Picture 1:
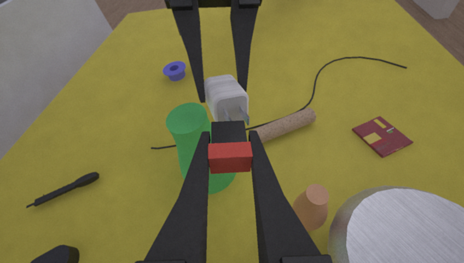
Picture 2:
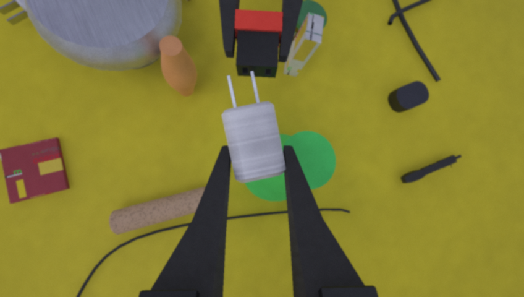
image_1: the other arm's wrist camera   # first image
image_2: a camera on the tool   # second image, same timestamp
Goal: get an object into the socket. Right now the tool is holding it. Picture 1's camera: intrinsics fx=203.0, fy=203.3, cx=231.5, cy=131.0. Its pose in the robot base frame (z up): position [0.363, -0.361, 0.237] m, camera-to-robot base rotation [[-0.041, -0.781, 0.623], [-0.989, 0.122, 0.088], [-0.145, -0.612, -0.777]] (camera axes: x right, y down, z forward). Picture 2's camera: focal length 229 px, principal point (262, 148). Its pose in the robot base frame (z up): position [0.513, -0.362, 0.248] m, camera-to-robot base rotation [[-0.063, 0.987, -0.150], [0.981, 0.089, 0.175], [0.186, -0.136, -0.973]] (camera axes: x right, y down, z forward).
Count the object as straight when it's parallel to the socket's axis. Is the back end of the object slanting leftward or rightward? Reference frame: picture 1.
It slants leftward.

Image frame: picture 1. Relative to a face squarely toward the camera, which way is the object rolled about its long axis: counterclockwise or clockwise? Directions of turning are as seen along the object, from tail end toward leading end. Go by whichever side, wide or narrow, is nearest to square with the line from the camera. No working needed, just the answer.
counterclockwise

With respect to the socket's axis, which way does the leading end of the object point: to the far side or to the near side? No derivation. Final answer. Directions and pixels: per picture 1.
near side

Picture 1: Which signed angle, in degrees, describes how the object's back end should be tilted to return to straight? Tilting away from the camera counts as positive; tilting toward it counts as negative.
-9°

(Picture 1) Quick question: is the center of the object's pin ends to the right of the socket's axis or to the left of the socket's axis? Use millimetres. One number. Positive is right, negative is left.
9.0

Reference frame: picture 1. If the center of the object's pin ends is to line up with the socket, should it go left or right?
left

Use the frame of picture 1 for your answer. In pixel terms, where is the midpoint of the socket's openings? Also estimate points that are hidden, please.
(227, 128)

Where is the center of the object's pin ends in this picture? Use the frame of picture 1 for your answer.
(240, 123)

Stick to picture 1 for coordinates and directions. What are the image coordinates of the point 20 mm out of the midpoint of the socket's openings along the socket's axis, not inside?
(226, 108)

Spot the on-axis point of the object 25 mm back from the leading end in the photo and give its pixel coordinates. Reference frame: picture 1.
(229, 106)

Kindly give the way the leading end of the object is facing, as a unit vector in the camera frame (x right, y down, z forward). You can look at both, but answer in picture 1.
[0.31, 0.58, -0.75]

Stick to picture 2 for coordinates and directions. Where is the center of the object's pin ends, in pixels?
(240, 74)

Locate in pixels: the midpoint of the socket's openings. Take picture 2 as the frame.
(256, 71)

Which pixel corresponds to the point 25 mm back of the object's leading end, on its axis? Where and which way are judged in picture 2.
(249, 119)

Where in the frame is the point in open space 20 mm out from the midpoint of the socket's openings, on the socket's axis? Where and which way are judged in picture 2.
(255, 106)

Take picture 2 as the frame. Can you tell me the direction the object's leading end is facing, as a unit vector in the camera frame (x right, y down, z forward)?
[-0.20, -0.98, -0.09]

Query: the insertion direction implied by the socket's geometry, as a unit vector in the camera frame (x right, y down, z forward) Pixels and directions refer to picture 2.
[0.04, -0.99, 0.10]

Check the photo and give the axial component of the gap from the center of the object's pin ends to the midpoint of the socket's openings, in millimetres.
2.4 mm

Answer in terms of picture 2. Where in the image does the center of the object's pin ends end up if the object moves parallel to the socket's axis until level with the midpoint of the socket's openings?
(240, 69)

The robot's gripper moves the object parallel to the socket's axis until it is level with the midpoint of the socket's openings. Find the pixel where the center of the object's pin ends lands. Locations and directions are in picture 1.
(240, 126)

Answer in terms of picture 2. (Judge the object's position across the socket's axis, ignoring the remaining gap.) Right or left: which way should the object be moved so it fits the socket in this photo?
right

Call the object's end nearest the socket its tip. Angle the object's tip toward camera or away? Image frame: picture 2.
away

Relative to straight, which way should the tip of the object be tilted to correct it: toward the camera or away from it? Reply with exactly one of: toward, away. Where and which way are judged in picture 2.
away
